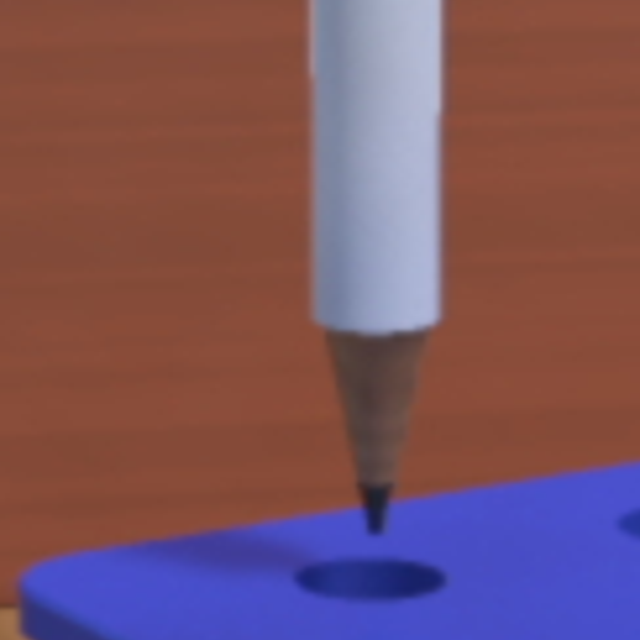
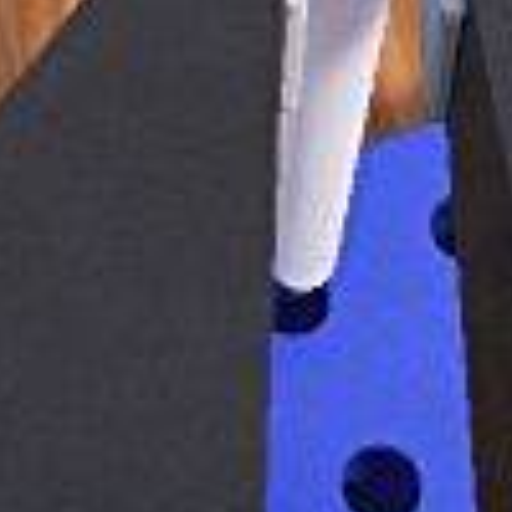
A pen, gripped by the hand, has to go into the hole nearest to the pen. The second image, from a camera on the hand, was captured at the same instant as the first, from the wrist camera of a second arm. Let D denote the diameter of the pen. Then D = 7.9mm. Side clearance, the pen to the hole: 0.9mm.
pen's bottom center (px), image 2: (295, 294)
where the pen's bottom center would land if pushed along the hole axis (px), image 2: (294, 302)
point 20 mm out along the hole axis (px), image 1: (372, 269)
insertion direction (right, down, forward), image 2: [0.03, 0.51, 0.86]
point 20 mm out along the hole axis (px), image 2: (302, 243)
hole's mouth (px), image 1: (370, 579)
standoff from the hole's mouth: 0.32 cm
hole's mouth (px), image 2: (292, 299)
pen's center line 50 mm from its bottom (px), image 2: (321, 132)
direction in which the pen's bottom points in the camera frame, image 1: [0.00, 0.92, 0.39]
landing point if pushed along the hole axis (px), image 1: (374, 581)
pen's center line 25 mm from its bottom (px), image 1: (375, 140)
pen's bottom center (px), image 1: (375, 533)
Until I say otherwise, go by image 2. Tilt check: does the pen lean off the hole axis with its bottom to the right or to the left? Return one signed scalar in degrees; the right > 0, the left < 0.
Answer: 0
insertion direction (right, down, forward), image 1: [-0.01, 0.92, 0.39]
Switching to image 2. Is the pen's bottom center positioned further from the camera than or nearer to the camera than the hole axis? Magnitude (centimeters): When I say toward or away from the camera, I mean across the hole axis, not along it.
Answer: nearer, 0.05 cm
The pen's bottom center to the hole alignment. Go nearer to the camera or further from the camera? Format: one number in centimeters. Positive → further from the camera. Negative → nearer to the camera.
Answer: 0.05
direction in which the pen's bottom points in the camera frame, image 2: [0.04, 0.50, 0.86]
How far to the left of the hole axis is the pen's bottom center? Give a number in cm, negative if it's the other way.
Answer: -0.03
